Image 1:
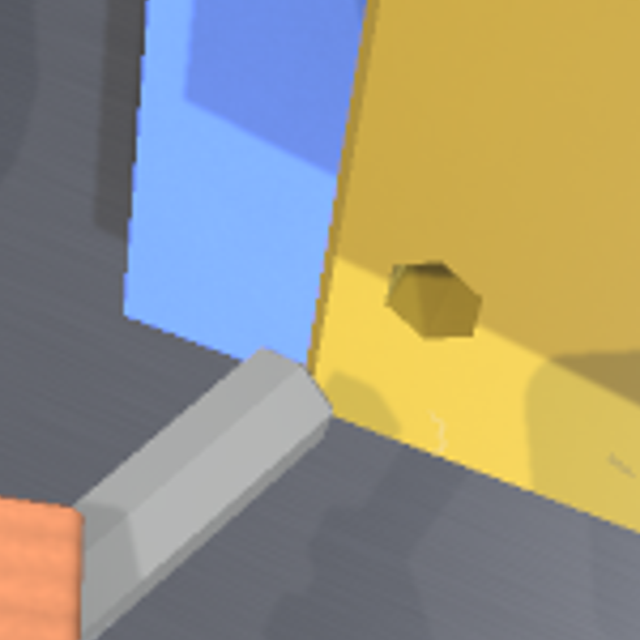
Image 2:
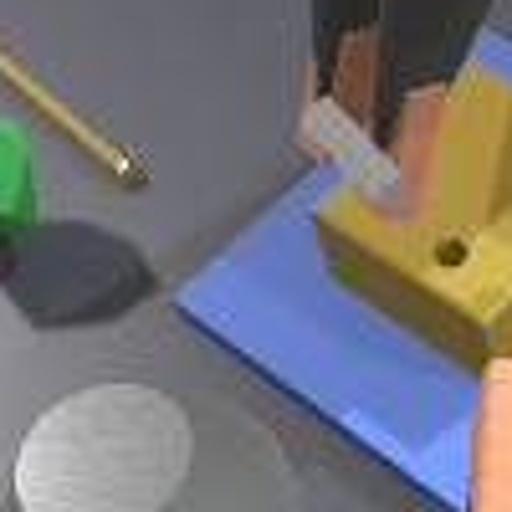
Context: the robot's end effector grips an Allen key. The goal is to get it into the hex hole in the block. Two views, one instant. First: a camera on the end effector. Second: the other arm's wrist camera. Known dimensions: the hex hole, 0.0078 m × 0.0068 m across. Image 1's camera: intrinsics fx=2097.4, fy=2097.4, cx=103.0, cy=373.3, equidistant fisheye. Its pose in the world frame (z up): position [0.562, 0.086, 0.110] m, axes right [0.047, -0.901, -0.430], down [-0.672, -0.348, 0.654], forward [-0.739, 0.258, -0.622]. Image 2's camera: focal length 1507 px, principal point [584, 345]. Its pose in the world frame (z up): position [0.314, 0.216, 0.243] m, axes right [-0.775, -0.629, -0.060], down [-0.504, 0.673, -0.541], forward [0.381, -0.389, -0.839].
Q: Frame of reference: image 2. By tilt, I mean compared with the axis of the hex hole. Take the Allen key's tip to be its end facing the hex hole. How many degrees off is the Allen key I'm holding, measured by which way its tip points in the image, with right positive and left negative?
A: 11°
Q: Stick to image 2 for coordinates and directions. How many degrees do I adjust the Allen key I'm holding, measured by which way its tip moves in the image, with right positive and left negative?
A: -11°
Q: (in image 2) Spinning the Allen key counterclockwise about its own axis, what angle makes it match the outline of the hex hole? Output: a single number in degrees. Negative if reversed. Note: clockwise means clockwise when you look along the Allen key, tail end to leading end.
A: 10
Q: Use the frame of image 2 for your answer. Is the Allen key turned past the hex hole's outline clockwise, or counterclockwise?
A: clockwise
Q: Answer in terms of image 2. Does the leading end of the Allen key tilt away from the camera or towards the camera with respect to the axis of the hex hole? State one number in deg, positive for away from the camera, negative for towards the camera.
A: 19
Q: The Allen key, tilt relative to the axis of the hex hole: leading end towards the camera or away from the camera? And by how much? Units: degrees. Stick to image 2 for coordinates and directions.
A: away, 19 degrees
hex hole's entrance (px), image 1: [433, 301]
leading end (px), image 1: [297, 388]
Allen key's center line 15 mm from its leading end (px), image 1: [131, 531]
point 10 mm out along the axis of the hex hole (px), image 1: [384, 394]
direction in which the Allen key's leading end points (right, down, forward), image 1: [0.72, -0.59, 0.38]
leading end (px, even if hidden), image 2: [405, 205]
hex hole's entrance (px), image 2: [450, 253]
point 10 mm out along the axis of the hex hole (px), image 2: [443, 222]
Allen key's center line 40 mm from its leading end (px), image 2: [338, 135]
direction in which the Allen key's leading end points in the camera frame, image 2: [0.16, 0.20, 0.97]
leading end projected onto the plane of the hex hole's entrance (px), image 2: [418, 257]
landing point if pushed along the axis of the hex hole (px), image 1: [383, 233]
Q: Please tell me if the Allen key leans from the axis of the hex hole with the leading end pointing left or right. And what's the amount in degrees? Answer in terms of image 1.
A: right, 18 degrees
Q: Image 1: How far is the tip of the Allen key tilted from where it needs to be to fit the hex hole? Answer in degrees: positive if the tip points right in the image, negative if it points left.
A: +18°
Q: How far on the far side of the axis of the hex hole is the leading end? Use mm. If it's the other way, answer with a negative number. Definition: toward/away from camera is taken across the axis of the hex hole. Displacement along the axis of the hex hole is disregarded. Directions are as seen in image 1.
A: -3.6
